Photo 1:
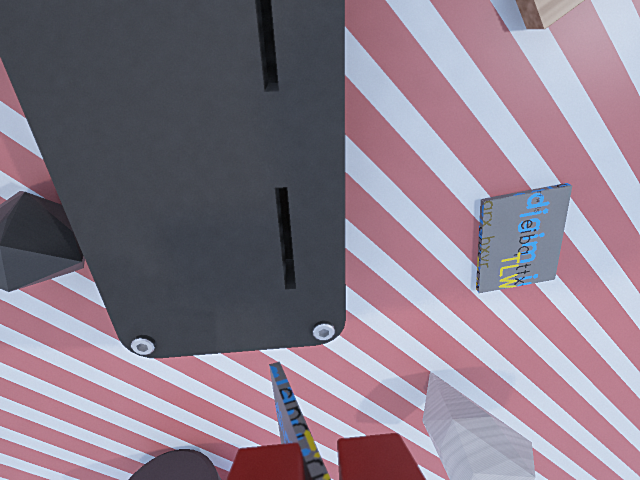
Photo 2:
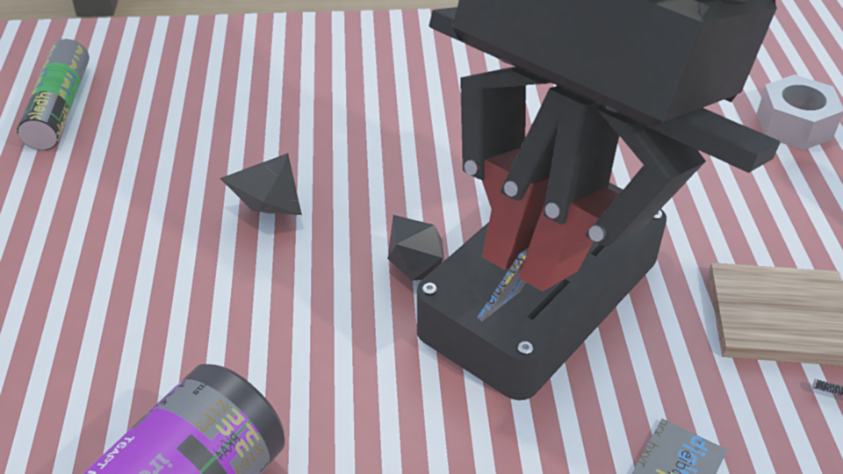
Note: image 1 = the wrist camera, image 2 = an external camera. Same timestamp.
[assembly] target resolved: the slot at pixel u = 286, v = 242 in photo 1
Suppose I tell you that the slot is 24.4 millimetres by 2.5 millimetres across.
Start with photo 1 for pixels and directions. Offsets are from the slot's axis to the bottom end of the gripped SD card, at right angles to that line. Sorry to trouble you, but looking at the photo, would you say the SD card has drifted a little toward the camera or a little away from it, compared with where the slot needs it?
away
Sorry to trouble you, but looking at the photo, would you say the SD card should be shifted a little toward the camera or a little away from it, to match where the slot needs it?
toward
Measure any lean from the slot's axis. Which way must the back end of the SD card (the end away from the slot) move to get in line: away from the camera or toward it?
Away from the camera
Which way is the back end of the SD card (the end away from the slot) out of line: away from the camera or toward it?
Toward it
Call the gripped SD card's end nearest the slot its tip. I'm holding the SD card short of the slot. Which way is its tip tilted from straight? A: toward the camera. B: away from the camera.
B
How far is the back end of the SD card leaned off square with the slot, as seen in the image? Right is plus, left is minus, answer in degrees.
14.4°
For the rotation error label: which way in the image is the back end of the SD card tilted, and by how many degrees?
Right, 14.4°
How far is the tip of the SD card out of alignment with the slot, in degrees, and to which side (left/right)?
14.4 degrees, left
